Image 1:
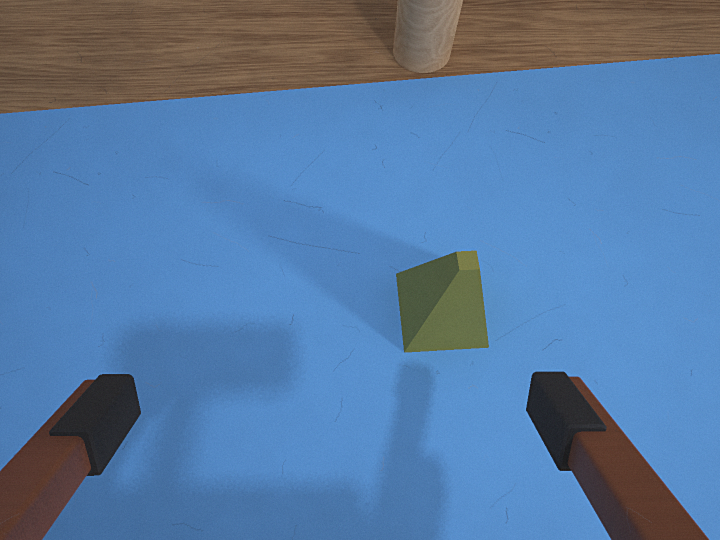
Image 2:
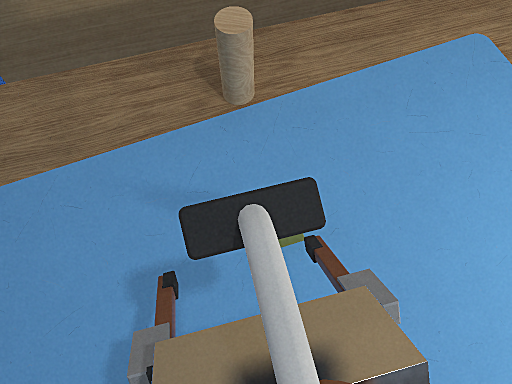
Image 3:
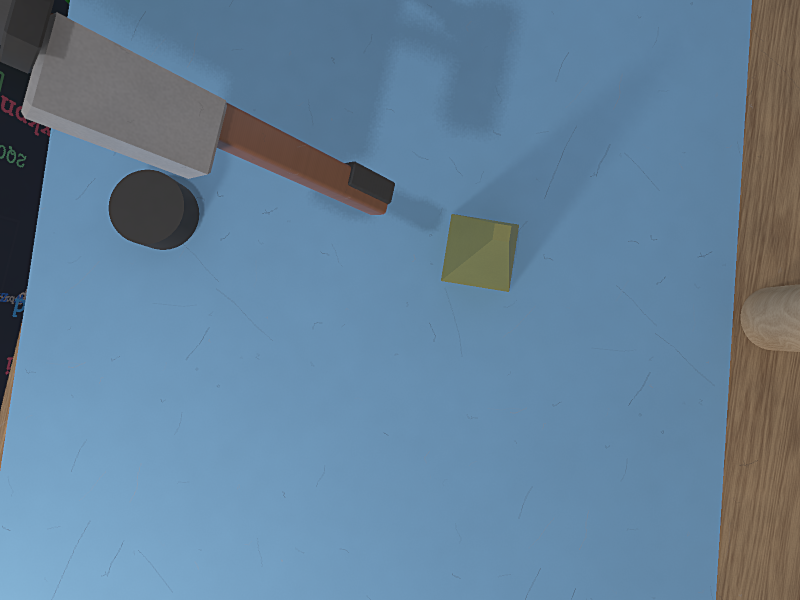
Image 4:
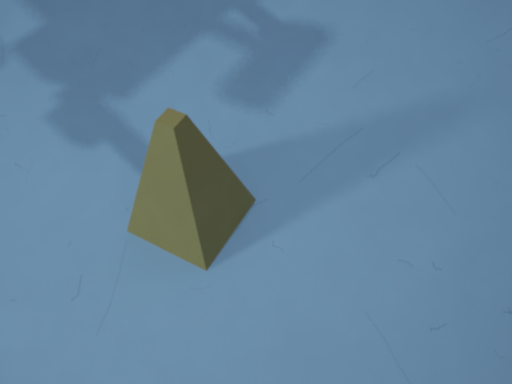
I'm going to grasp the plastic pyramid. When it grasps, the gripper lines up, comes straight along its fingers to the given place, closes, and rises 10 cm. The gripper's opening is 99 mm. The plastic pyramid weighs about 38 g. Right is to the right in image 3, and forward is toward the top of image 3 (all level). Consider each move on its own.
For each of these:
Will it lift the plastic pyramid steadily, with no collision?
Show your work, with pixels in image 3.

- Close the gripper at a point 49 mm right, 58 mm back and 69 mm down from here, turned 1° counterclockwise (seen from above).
Open fingertips: [483, 332] and [516, 153]
Their height above the table: 29 mm
Way in: clear.
The fingers overlap it by 23 mm from their tips.
Width at the pads: 26 mm
Once gripped, the pads press on it about 15° from head-on.
Weight: about 38 g
Center of mass: [485, 247]
The pads can hold that.
Answer: Yes.

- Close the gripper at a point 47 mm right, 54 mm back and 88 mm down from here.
Open fingertips: [471, 323] and [506, 158]
Their height above the table: 10 mm
Way in: clear.
The fingers overlap it by 25 mm from their tips.
Width at the pads: 37 mm
Once gripped, the pads press on it about 15° from head-on.
Weight: about 38 g
Center of mass: [485, 247]
The pads can hold that.
Answer: Yes.

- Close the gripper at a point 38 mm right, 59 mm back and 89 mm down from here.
Open fingertips: [455, 331] and [490, 168]
Their height above the table: 9 mm
Way in: clear.
The fingers overlap it by 17 mm from their tips.
Width at the pads: 38 mm
Once gripped, the pads press on it about 15° from head-on.
Weight: about 38 g
Center of mass: [485, 247]
The pads can hold that.
Answer: Yes.
